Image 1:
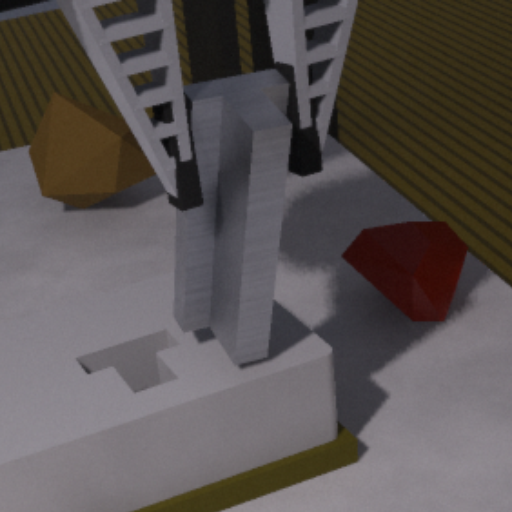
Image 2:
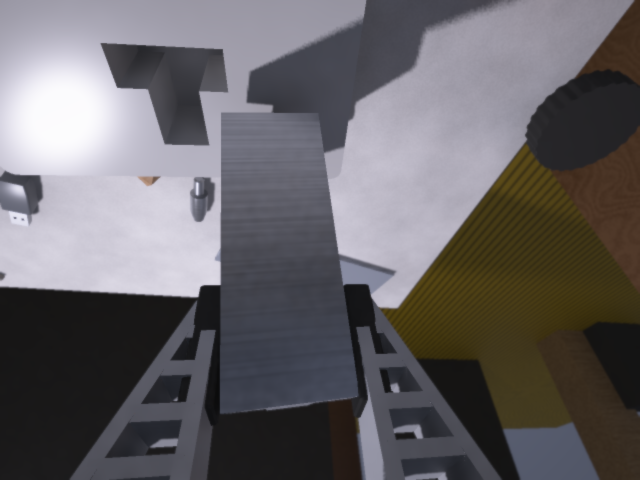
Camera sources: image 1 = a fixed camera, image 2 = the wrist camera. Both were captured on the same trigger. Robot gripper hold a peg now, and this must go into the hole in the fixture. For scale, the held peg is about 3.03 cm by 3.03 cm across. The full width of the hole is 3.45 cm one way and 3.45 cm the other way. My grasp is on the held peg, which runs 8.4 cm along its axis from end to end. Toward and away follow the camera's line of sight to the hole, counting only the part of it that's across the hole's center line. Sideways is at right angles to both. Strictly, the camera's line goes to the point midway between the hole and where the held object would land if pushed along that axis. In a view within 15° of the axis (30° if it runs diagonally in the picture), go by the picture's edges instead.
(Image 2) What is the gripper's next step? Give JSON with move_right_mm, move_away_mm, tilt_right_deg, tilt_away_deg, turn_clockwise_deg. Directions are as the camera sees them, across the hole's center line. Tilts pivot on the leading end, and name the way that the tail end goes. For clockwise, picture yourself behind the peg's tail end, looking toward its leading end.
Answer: {"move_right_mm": -32.7, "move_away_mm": -2.8, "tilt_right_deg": -7, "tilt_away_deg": -13, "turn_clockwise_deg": -1}
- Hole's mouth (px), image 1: [138, 363]
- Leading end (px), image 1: [232, 333]
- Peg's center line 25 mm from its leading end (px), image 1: [236, 272]
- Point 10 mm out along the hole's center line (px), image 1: [133, 338]
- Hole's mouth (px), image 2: [176, 101]
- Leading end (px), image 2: [271, 144]
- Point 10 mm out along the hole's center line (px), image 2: [170, 117]
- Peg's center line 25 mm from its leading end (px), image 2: [275, 205]
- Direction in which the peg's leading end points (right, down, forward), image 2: [-0.12, -0.90, 0.42]
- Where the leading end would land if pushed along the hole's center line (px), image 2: [271, 133]
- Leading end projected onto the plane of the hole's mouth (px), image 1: [234, 350]
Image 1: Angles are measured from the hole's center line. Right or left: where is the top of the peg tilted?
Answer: right
